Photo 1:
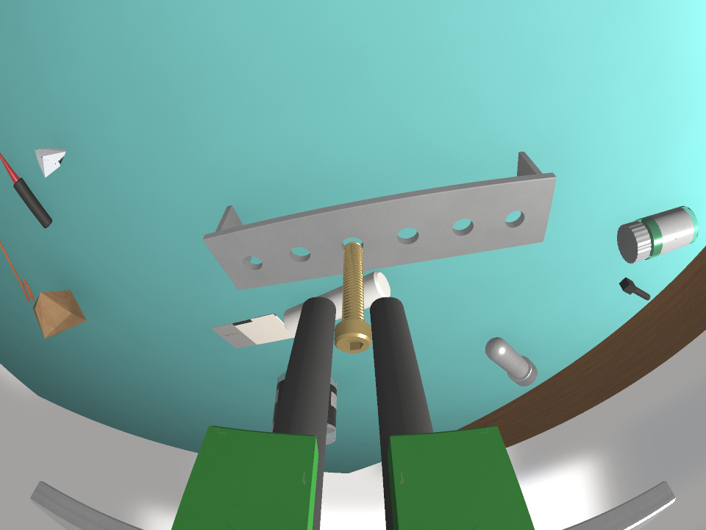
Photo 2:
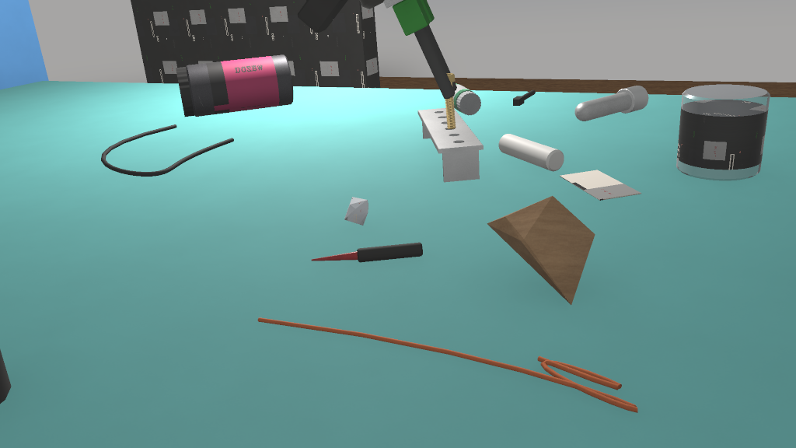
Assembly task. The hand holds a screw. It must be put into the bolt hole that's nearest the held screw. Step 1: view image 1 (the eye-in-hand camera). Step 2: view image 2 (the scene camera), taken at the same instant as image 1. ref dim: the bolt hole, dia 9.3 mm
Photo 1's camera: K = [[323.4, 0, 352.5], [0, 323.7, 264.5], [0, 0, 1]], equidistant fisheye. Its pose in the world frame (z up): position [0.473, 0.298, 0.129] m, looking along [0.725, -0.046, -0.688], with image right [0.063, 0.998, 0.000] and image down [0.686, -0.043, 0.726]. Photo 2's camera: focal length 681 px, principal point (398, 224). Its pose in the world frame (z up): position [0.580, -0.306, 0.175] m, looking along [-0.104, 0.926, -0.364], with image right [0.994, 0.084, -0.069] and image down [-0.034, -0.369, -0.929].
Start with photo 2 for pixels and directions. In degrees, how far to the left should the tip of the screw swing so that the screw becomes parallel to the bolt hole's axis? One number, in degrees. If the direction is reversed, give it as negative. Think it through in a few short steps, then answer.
Tip at (451, 128)
30 mm back along its center line: (448, 94)
If it were straight, that would be at (450, 94)
The difference has a component of 1.3 px to the left
At about 1.14 px/mm, that's 1.3 / 1.14 = 1.1 mm
Its back end leans asin(1.1 / 30) = 2° that way, so its tip points to the right
So: 2
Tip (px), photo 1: (353, 248)
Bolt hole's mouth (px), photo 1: (352, 245)
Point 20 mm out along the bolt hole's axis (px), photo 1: (352, 281)
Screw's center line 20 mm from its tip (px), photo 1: (353, 283)
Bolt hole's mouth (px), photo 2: (450, 128)
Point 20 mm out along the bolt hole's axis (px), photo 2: (449, 106)
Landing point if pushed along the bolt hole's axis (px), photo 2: (451, 128)
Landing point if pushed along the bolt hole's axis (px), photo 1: (353, 247)

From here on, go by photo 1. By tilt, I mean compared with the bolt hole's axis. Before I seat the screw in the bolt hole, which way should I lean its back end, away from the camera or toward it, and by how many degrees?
Away from the camera, by 2 degrees.

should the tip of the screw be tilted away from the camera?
no
